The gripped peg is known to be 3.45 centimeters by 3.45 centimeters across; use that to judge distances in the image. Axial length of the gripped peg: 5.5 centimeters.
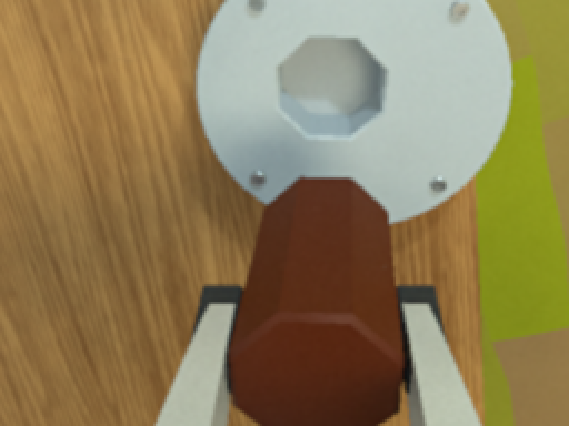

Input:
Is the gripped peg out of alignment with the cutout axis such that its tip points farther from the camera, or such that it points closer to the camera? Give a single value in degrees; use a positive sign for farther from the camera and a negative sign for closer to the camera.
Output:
2
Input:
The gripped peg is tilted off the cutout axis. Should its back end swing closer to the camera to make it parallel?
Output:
No
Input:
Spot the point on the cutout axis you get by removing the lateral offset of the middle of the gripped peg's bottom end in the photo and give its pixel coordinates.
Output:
(330, 155)
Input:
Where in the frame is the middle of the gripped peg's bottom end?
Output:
(325, 228)
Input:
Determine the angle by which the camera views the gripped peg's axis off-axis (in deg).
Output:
34
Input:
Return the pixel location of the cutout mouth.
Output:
(331, 90)
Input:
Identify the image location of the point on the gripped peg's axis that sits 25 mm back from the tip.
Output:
(321, 287)
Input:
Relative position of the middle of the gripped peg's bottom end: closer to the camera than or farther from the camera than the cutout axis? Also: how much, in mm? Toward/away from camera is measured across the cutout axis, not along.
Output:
23.6 mm farther
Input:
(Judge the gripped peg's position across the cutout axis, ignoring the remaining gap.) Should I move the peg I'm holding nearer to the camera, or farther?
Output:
I should move it nearer.
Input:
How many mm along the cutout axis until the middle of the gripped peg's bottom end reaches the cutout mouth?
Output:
45.6 mm
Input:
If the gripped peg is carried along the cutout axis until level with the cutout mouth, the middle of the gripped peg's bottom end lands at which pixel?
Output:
(327, 151)
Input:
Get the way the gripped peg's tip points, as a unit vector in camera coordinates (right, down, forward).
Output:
[0.05, -0.35, 0.94]
